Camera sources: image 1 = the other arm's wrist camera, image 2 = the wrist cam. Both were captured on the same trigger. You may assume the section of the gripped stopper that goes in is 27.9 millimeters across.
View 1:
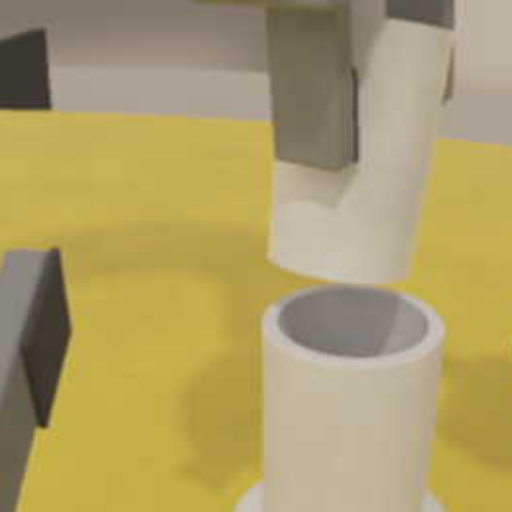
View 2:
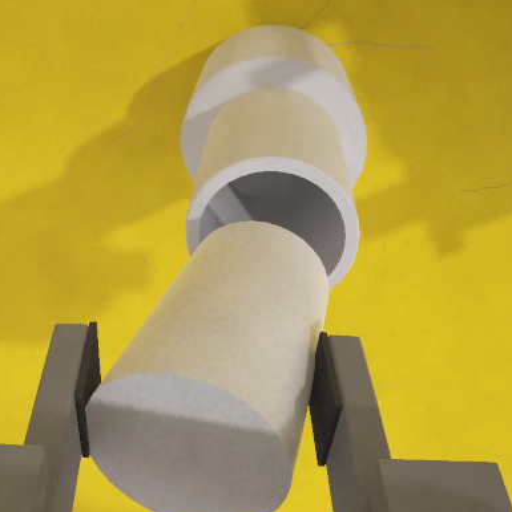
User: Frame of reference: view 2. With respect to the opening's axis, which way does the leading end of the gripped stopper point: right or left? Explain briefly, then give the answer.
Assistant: Leading end at (258, 284)
30 mm back along its center line: (213, 388)
If it were straight, that would be at (251, 396)
The difference has a component of 38.2 px left
At about 6.71 px/mm, that's 38.2 / 6.71 = 5.7 mm
Its rear end leans asin(5.7 / 30) = 11° that way, so its leading end points right
Answer: Right
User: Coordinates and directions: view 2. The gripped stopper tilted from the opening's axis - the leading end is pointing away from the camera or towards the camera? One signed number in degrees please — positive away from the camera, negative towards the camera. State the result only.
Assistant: 1
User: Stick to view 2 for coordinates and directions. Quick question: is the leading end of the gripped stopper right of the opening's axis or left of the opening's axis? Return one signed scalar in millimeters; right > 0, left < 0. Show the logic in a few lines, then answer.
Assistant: Leading end at (258, 284), opening at (272, 237)
Gap along the axis ≈ 9.8 mm
Pushed straight in, it lands at (260, 257)
Its miss has a component of 11.0 px left
Scale that way ≈ 5.17 px/mm
Offset = 11.0 / 5.17 = 2.1 mm
Answer: -2.1
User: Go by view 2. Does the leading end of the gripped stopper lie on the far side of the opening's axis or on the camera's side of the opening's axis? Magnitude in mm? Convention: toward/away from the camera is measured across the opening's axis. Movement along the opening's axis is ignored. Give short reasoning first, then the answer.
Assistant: View 2: leading end at (258, 284), opening at (272, 237)
View 1: leading end at (338, 263), opening at (353, 320)
Let g be the gap along the axis, d the offset away from view 2's camera, and s the offset to the right in view 2
s ≈ -2.1 mm
In view 2 it looks 8.7 mm out along the axis: 0.49 g + 0.87 d + 0.01 s = 8.7
In view 1 it looks 10.4 mm out along the axis: 0.89 g + 0.18 d - 0.41 s = 10.4
Solving: g = 9.8 mm, d = 4.5 mm
Answer: Far side, 4.5 mm
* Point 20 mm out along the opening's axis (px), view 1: (358, 219)
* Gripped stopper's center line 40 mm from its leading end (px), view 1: (366, 45)
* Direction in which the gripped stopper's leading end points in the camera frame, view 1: [-0.11, 0.92, 0.38]
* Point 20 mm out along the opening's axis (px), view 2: (270, 296)
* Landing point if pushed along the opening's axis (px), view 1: (336, 310)
